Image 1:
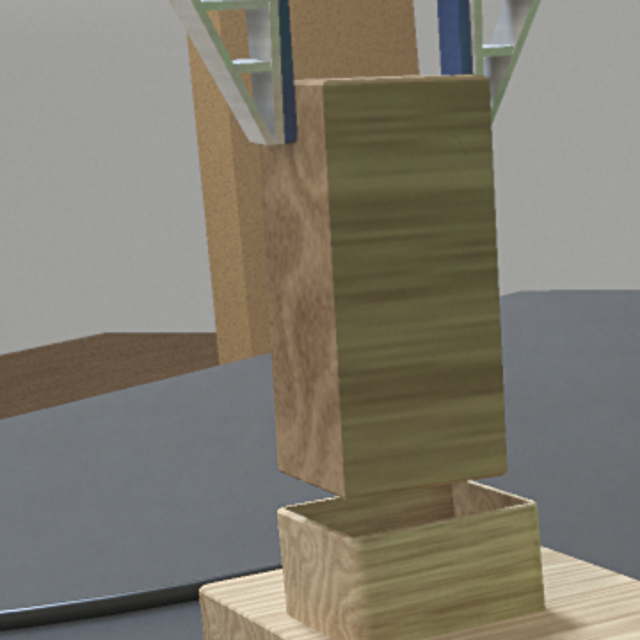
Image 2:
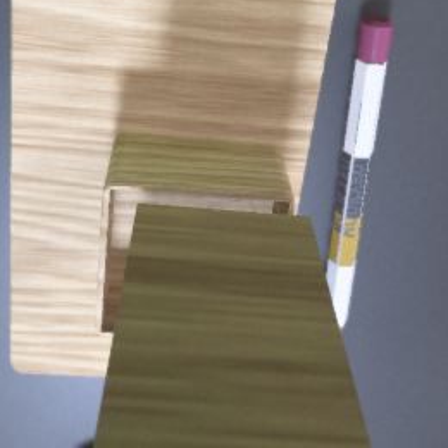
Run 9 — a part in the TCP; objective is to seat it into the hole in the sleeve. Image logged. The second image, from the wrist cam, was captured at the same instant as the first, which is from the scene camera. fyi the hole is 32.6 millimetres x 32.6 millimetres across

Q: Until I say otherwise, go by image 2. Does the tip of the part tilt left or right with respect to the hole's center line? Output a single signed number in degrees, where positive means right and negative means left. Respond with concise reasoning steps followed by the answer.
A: Tip at [215, 278]
30 mm back along its center line: [218, 433]
If it were straight, that would be at [225, 436]
The difference has a component of 6.5 px left
At about 7.57 px/mm, that's 6.5 / 7.57 = 0.9 mm
Its tail end leans asin(0.9 / 30) = 2° that way, so its tip points right
Final answer: 2
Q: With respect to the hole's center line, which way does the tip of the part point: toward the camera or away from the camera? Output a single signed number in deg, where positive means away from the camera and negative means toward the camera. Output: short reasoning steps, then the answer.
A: If it were straight, the part would be seen about 41° from end-on
It's seen about 40° from end-on
Its tail end leans 41 - 40 = 1° toward the camera, so its tip points away from the camera
Final answer: 1
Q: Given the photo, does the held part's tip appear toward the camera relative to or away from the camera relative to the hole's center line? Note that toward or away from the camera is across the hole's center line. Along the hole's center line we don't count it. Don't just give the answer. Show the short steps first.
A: Image 2: tip at [215, 278], hole at [192, 269]
Image 1: tip at [391, 474], hole at [405, 505]
Let g be the gap along the axis, d the offset away from image 2's camera, and s the offset to the right in image 2
s ≈ 4.2 mm
In image 2 it looks 1.5 mm out along the axis: 0.64 g + 0.76 d - 0.02 s = 1.5
In image 1 it looks 5.4 mm out along the axis: 0.98 g + 0.18 d - 0.1 s = 5.4
Solving: g = 6.6 mm, d = -3.5 mm
Final answer: Toward
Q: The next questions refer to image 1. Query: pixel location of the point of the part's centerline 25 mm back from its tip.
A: [384, 330]
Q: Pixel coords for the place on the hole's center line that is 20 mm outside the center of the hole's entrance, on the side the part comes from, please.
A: [395, 392]
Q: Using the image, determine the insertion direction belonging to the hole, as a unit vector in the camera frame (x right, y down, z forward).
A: [0.07, 0.99, 0.12]
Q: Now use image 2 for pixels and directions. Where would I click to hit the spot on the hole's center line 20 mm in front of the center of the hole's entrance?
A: [193, 356]
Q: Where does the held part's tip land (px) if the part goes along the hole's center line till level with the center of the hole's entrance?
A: [213, 253]
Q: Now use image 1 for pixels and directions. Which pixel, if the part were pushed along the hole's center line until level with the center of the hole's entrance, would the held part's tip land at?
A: [395, 512]
